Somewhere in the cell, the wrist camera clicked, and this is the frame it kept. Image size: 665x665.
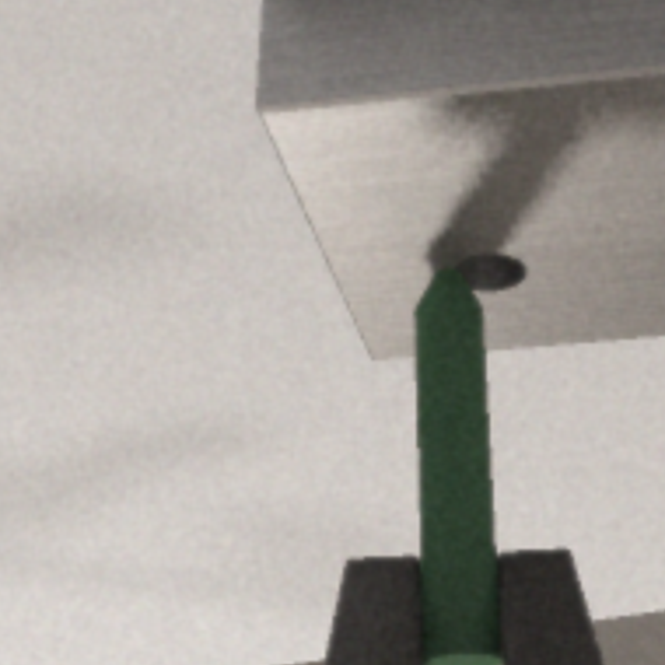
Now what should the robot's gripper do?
Move the held object 4.6 mm right. Then slide it straight in.

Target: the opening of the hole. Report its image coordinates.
(490, 273)

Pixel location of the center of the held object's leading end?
(447, 275)

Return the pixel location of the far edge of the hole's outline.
(490, 291)

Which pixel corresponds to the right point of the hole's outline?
(527, 272)

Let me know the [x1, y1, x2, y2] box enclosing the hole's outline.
[452, 253, 527, 291]

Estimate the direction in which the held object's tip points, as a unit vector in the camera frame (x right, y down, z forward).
[-0.05, -0.89, 0.45]

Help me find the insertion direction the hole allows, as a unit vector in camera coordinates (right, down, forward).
[-0.03, -0.89, 0.45]

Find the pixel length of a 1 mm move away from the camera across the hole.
4.8

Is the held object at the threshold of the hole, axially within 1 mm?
Yes

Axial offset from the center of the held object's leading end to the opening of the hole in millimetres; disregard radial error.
0.2 mm

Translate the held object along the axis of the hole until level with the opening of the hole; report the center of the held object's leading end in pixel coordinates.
(447, 274)

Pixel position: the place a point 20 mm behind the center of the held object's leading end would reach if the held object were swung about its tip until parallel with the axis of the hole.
(450, 448)

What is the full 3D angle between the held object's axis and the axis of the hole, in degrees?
1
